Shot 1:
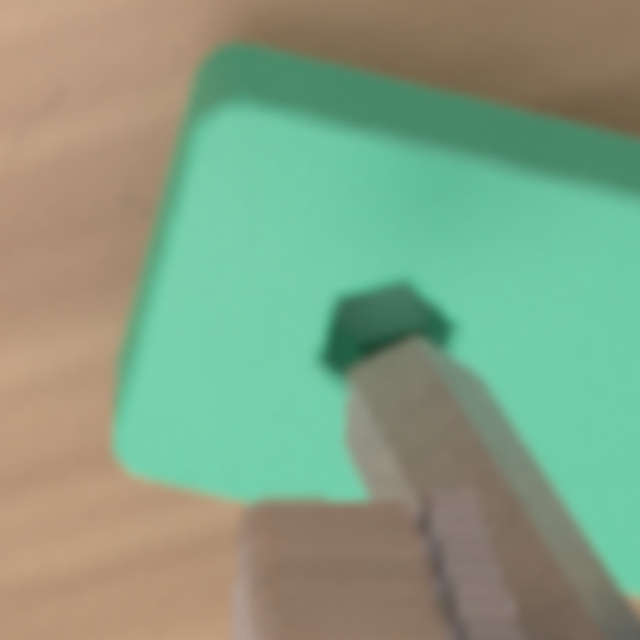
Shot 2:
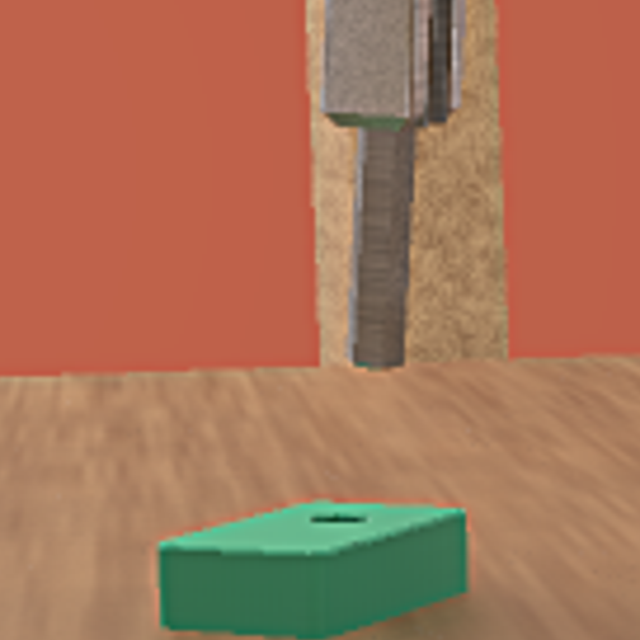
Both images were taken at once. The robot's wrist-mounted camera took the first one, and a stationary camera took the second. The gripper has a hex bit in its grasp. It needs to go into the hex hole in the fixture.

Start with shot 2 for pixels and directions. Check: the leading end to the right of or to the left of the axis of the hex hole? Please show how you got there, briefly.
Leading end at (374, 364), hex hole at (340, 518)
Gap along the axis ≈ 20.7 mm
Pushed straight in, it lands at (380, 518)
Its miss has a component of 40.4 px right
Scale that way ≈ 7.56 px/mm
Offset = 40.4 / 7.56 = 5.3 mm
So: Right

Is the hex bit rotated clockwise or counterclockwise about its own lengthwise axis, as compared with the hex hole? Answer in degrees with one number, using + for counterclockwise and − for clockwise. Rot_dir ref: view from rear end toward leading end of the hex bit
+11

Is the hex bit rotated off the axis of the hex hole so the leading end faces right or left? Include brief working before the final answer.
Leading end at (374, 364)
30 mm back along its center line: (386, 142)
If it were straight, that would be at (365, 140)
The difference has a component of 20.4 px right
At about 7.65 px/mm, that's 20.4 / 7.65 = 2.7 mm
Its rear end leans asin(2.7 / 30) = 5° that way, so its leading end points left
So: Left

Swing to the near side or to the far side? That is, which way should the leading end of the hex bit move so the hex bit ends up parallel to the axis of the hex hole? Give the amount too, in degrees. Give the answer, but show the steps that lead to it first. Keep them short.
If it were straight, the hex bit would be seen about 85° from end-on
It's seen about 77° from end-on
Its rear end leans 85 - 77 = 8° to the near side, so its leading end points to the far side
So: 8 deg to the near side
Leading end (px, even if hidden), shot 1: (409, 406)
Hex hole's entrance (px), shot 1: (387, 345)
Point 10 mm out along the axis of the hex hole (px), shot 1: (397, 415)
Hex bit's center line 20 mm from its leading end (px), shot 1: (483, 537)
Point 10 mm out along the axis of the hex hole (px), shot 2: (337, 444)
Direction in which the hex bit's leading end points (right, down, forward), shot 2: [-0.02, 0.99, 0.17]
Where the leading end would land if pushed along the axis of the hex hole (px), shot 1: (387, 259)

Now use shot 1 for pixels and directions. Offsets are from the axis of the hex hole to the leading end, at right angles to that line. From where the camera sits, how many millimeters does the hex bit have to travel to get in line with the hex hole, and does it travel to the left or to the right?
0.7 mm, to the left

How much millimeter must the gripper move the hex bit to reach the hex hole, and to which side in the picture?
0.7 mm to the left
